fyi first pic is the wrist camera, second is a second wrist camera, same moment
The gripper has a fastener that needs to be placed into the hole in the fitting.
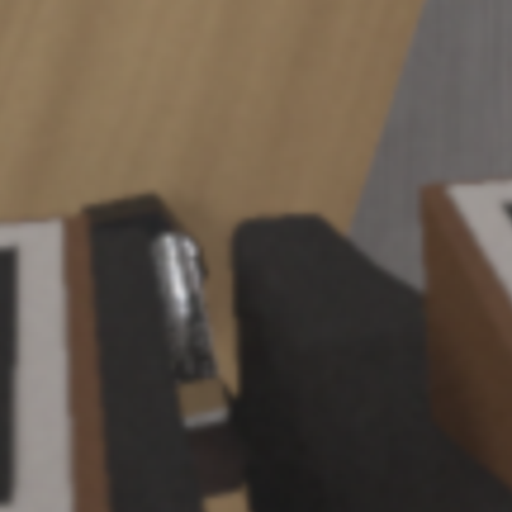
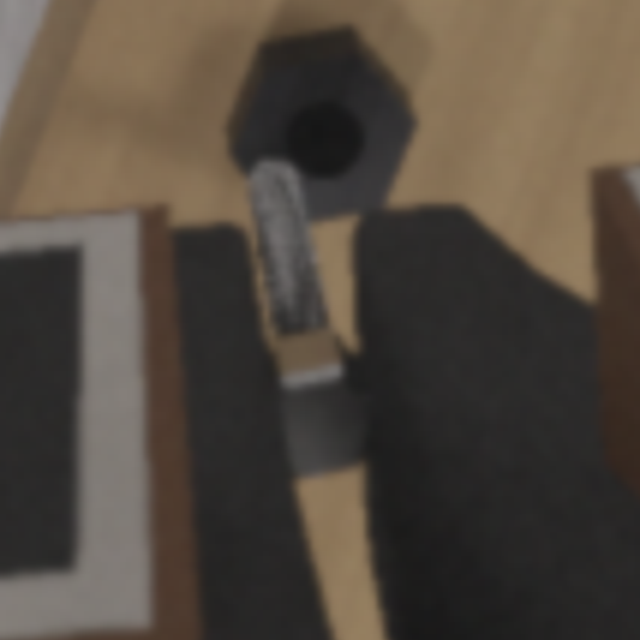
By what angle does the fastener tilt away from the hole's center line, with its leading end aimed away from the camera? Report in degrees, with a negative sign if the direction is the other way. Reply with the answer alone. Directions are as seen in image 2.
5

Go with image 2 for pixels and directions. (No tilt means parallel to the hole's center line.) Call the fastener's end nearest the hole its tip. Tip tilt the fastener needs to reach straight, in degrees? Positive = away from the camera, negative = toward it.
-5°

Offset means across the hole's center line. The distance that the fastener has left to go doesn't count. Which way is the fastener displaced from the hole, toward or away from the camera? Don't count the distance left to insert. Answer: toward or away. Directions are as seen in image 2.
away

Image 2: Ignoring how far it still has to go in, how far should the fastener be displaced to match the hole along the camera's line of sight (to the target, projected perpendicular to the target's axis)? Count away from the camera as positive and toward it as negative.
-1.7 mm

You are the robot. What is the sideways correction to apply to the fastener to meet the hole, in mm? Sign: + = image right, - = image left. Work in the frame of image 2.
+3.3 mm

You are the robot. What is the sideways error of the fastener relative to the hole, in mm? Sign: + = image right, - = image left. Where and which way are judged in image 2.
-3.3 mm

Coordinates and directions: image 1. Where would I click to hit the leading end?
[172, 252]

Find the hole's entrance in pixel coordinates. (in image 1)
[132, 287]

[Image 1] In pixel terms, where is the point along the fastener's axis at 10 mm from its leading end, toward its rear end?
[189, 346]

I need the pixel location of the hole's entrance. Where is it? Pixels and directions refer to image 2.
[324, 141]

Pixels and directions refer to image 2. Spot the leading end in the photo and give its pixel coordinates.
[274, 185]

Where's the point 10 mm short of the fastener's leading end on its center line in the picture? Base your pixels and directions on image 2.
[295, 294]

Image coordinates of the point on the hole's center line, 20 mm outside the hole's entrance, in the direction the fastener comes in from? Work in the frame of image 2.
[387, 415]

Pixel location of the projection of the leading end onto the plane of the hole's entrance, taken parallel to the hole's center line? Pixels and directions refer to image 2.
[273, 182]

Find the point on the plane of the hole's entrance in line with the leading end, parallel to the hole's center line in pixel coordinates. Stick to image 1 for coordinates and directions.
[172, 251]
